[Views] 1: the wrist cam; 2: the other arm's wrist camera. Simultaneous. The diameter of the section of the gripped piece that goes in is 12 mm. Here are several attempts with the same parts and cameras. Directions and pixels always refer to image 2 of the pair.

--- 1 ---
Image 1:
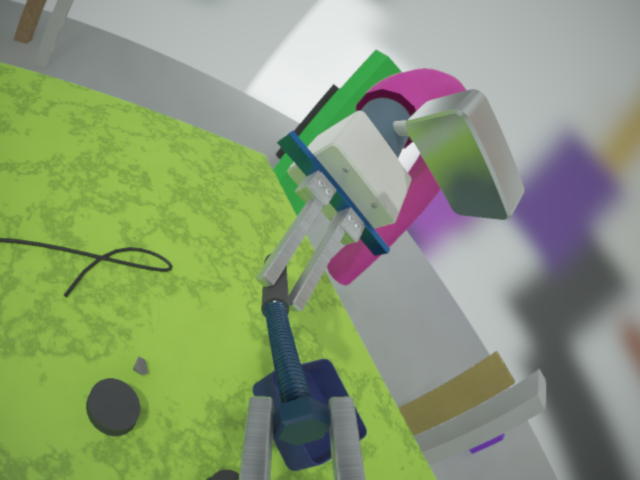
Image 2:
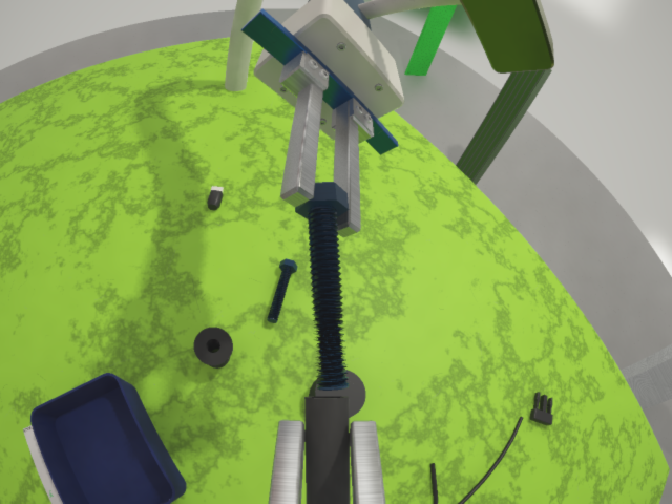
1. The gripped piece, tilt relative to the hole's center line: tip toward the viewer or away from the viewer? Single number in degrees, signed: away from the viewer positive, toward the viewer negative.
6
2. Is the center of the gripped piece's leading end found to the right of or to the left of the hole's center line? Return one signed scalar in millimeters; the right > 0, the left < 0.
2.3
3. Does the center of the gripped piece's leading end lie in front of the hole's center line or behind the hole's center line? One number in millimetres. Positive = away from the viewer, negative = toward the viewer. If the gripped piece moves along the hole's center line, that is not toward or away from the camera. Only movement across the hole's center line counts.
-2.0
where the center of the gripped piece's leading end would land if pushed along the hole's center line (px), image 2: [333, 397]

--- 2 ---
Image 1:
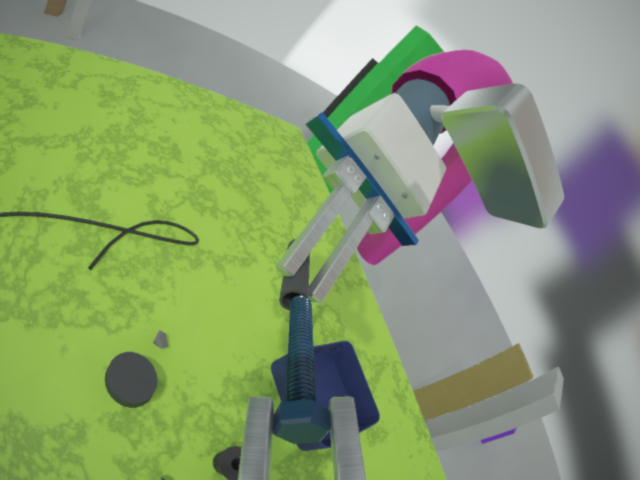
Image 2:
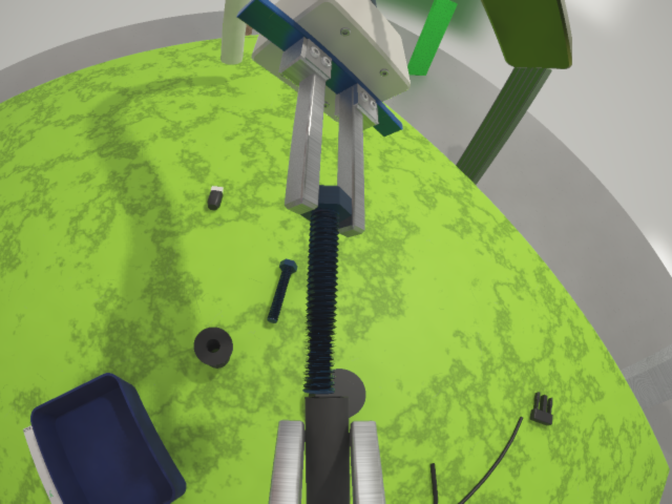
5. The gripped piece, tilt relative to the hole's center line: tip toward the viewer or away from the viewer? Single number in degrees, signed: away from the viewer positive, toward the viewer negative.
5
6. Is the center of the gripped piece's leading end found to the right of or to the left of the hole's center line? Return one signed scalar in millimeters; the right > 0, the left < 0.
-2.8
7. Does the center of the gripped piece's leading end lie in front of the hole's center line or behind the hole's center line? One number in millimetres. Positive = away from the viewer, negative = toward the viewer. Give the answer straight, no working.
-2.9
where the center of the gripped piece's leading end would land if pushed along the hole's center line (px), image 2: [318, 397]

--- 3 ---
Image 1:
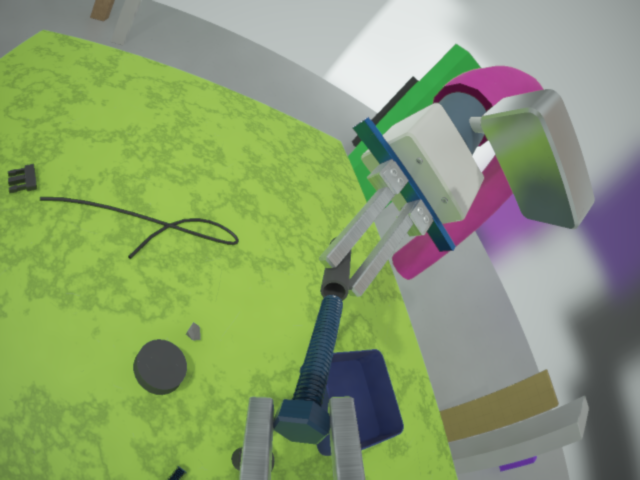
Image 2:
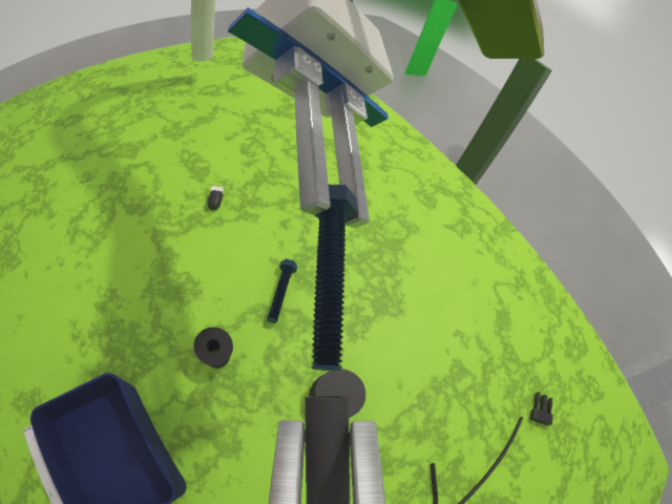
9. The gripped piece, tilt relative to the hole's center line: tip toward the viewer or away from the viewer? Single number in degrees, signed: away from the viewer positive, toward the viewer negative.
-3
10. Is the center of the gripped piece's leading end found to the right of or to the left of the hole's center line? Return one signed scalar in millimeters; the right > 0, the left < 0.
0.0
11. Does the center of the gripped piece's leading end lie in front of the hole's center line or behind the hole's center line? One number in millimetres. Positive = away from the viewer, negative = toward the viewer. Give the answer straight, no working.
0.0
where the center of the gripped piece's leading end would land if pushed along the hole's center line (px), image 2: [326, 397]

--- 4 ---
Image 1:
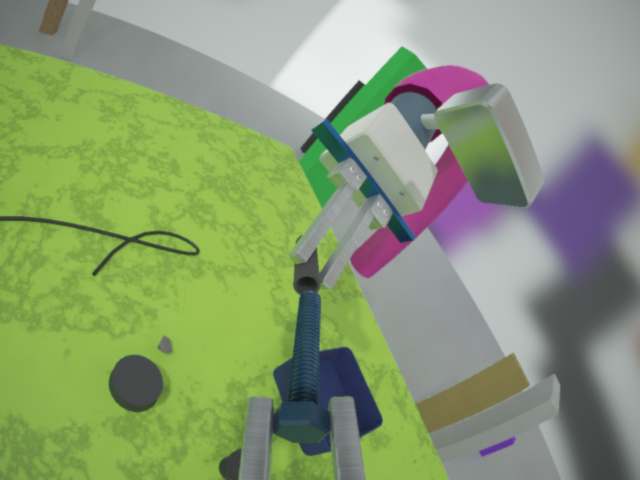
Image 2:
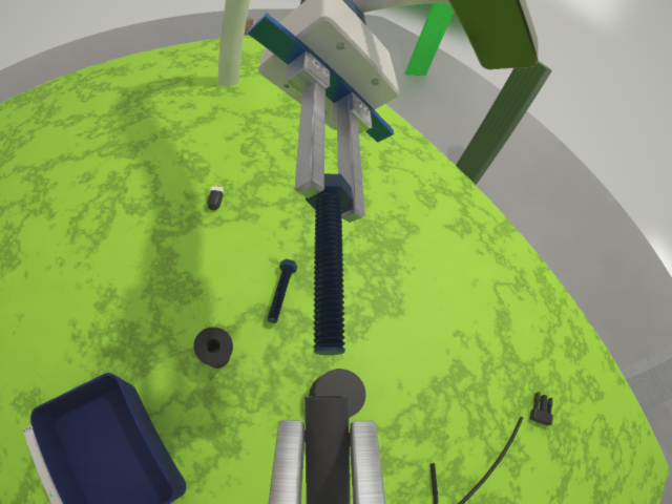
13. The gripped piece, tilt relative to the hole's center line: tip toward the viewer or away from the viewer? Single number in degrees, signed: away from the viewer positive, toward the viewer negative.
-5
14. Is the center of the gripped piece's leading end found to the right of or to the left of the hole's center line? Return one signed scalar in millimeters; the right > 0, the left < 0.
1.1
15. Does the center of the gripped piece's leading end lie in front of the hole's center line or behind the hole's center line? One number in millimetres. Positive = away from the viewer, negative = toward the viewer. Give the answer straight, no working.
-3.1
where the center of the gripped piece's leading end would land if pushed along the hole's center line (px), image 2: [329, 397]

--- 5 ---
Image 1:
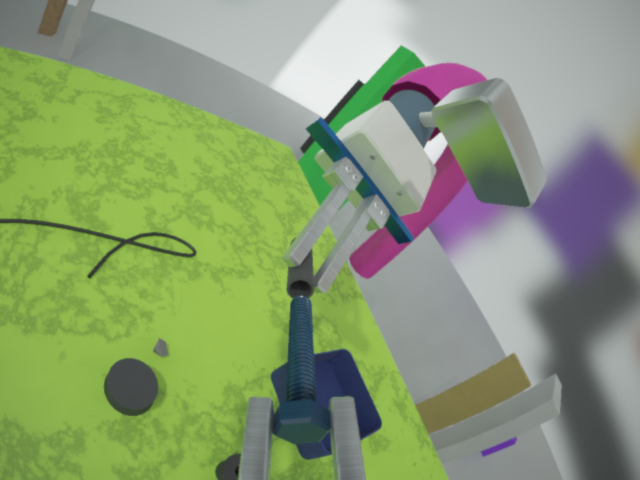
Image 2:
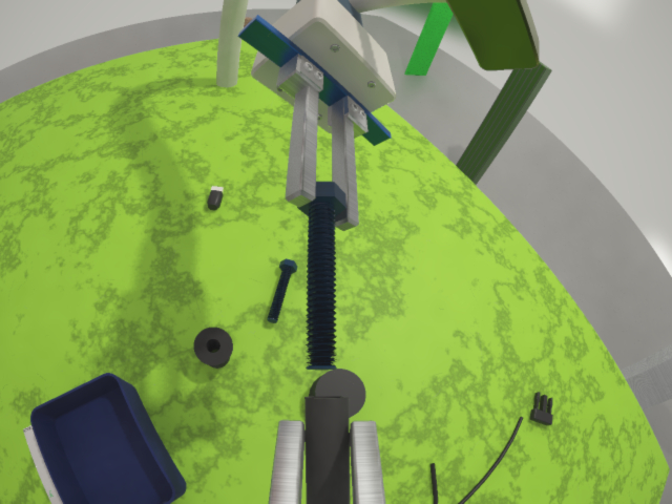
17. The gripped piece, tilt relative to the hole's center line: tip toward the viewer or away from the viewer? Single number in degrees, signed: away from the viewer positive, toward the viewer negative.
0
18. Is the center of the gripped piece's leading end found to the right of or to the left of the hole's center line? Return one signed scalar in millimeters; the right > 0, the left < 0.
-1.9
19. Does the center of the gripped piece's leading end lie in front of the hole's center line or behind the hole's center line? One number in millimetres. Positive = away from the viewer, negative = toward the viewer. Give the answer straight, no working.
1.1
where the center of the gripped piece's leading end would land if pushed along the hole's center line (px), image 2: [321, 397]

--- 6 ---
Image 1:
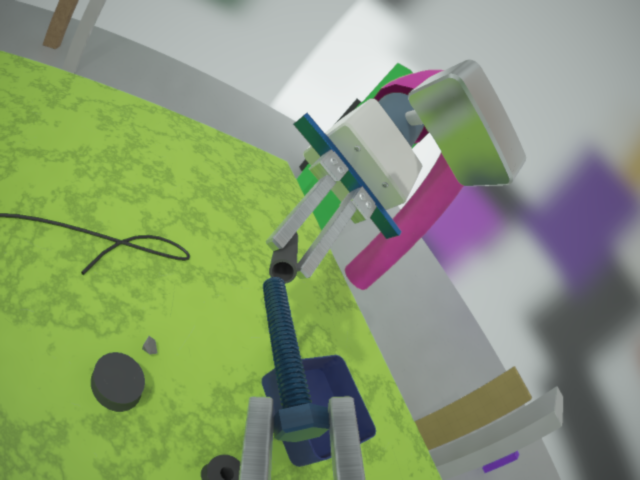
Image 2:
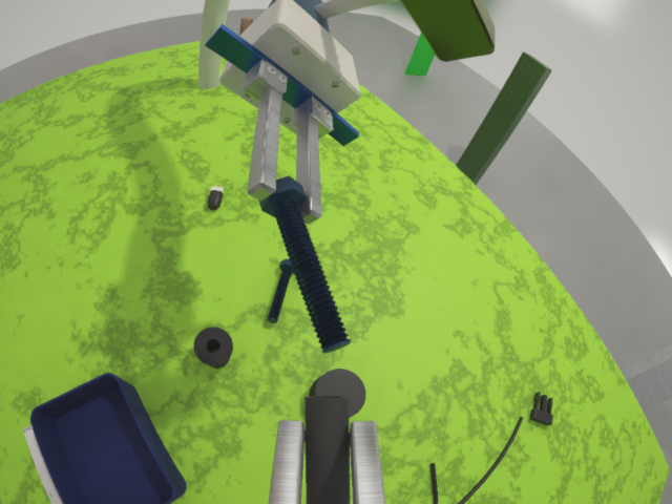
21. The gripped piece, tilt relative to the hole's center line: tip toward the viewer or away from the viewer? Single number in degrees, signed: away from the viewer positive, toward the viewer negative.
-2
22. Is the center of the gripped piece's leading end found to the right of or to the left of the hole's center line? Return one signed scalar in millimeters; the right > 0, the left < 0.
4.0
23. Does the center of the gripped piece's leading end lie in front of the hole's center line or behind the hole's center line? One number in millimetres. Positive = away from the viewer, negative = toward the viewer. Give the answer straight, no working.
1.2
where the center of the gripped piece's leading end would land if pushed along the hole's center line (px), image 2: [337, 396]
